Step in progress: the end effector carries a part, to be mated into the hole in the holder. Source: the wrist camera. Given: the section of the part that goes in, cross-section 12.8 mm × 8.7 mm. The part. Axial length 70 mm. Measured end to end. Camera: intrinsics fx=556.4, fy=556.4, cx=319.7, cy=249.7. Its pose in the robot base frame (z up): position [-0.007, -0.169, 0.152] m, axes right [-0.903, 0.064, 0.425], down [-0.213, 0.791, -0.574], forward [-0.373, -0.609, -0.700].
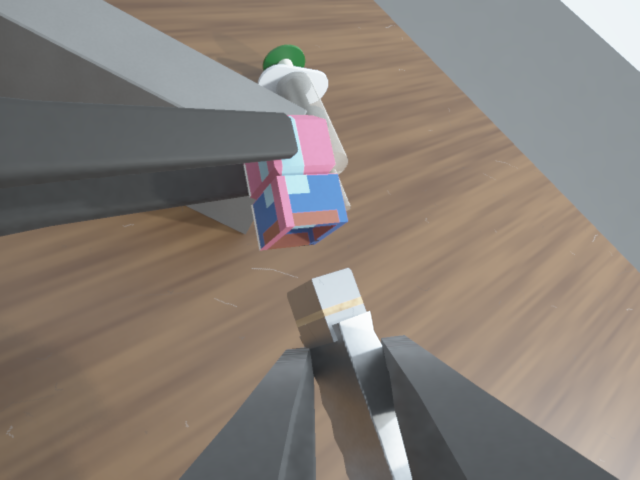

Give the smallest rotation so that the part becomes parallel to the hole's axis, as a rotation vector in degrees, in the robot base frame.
[-1, -3, -8]

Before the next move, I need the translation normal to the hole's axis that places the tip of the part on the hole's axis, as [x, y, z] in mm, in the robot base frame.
[-0.1, -1.0, -2.7]

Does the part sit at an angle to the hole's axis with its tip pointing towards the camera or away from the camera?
Towards

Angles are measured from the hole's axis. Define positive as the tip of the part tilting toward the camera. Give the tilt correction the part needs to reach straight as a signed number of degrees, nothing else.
-3

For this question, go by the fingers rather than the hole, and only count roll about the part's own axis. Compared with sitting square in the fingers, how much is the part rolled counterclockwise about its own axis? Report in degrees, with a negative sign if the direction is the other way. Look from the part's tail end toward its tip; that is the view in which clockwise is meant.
-29

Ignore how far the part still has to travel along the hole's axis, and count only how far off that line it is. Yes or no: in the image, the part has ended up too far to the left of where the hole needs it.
No

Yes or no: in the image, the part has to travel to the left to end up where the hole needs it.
Yes

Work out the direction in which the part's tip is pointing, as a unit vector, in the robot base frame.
[0.45, -0.84, 0.30]

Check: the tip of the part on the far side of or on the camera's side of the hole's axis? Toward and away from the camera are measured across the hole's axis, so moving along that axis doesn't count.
Camera's side

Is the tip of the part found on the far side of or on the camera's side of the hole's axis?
Camera's side

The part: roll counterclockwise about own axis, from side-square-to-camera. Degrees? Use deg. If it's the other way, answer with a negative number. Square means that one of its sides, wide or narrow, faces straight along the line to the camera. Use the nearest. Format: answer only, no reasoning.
-28

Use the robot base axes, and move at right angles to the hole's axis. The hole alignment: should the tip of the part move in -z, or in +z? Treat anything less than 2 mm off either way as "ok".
-z
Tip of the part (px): [316, 280]
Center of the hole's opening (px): [301, 236]
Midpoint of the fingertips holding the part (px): [346, 356]
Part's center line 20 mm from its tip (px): [351, 377]
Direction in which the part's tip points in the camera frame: [-0.33, -0.93, 0.13]
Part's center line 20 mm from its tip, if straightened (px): [337, 381]
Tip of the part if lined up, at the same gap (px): [311, 283]
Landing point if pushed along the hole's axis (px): [307, 232]
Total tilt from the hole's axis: 9°
